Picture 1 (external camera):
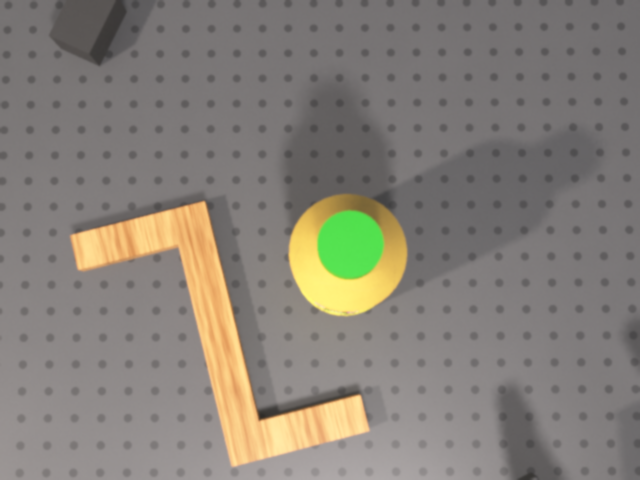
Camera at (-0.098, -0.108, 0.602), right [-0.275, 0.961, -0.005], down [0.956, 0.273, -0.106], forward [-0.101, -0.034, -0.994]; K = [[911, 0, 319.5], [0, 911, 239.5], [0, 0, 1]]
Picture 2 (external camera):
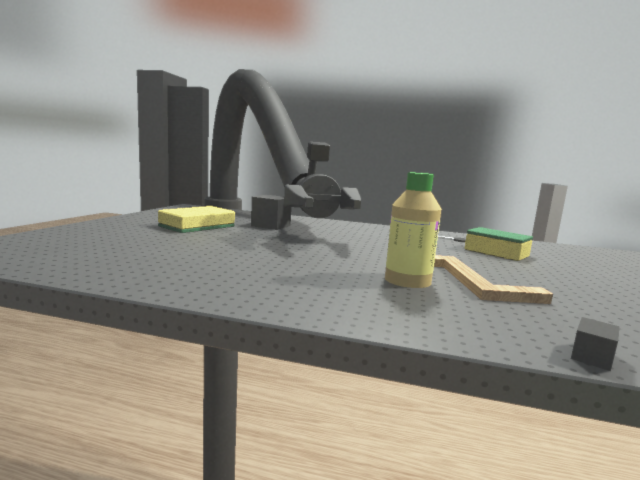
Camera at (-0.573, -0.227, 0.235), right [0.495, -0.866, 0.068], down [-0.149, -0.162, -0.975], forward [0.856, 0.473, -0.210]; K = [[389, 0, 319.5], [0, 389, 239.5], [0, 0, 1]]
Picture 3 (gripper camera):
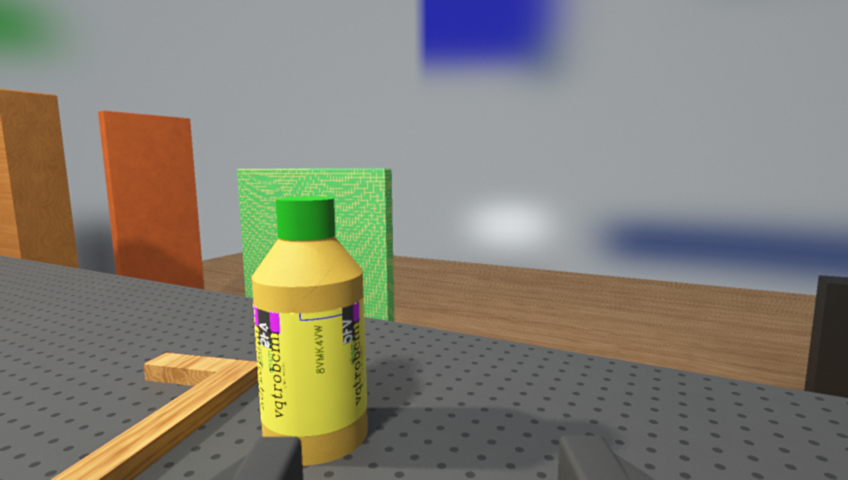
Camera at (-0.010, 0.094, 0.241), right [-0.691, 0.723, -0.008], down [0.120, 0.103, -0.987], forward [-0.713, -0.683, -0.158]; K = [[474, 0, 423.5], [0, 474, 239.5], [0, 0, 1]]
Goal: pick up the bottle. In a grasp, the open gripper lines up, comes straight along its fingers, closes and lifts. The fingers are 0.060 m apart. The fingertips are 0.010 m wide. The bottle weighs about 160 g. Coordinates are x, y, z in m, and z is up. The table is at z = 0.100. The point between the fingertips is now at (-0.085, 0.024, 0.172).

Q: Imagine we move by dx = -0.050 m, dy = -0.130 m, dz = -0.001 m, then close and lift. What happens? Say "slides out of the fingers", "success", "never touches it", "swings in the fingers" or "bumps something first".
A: success

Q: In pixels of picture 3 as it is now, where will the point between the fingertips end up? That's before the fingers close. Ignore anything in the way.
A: (308, 308)
